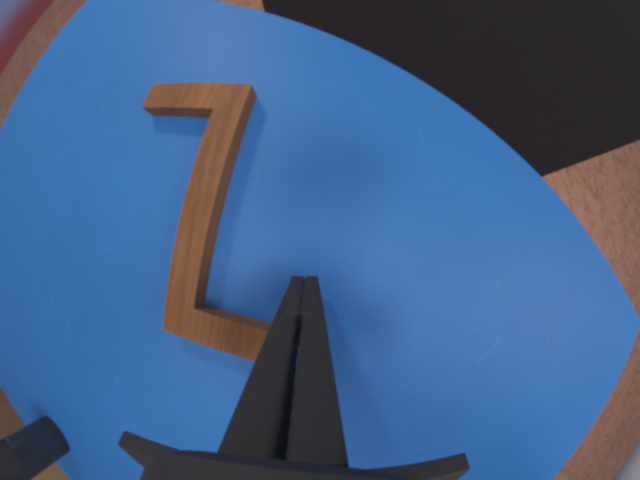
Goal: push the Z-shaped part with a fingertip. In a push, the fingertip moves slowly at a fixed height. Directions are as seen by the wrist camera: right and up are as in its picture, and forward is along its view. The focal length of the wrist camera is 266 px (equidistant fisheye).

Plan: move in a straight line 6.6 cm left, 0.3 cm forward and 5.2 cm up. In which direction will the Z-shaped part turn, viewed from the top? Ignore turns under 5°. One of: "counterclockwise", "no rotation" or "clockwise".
no rotation
